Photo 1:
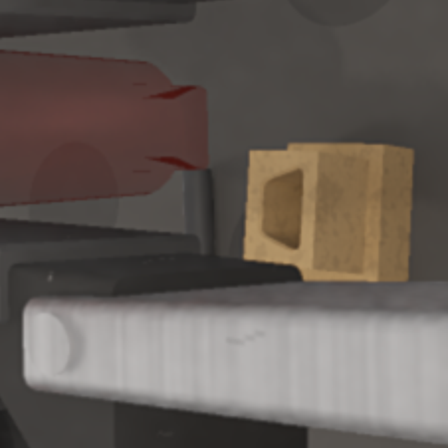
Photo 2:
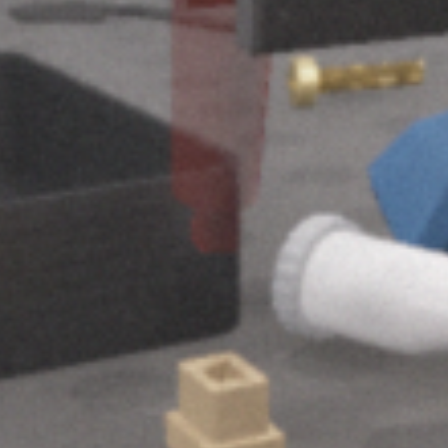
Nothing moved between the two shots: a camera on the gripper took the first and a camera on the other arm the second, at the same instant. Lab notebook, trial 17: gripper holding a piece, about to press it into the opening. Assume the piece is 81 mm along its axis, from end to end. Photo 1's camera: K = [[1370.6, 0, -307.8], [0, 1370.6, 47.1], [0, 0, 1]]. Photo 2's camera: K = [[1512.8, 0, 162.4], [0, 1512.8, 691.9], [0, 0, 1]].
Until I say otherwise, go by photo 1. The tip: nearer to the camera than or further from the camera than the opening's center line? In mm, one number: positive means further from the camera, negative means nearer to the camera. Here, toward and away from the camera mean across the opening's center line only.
-1.5
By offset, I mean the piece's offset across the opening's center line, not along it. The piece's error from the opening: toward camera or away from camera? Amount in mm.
Toward camera, 1.5 mm.
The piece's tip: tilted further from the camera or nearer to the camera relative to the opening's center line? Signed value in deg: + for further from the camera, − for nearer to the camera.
2
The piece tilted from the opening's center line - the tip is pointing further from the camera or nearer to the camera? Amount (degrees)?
2° further
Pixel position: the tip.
[190, 127]
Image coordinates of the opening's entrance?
[280, 208]
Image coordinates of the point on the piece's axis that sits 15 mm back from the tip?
[99, 127]
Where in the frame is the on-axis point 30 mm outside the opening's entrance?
[107, 184]
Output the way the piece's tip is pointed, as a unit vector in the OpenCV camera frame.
[0.88, 0.03, 0.48]
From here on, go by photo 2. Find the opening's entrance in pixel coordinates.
[222, 371]
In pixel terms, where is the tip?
[213, 244]
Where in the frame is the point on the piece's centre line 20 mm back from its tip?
[218, 124]
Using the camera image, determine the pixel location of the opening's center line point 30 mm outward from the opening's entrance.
[219, 194]
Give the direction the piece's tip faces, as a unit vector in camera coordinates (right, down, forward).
[-0.02, 0.77, 0.63]
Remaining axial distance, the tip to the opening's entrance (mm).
19.5 mm
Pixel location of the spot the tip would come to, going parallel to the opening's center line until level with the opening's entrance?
[215, 354]
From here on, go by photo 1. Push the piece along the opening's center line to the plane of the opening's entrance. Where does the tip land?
[298, 145]
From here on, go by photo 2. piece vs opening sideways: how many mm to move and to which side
1.2 mm, right
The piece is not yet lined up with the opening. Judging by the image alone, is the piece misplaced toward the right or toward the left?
Toward the left
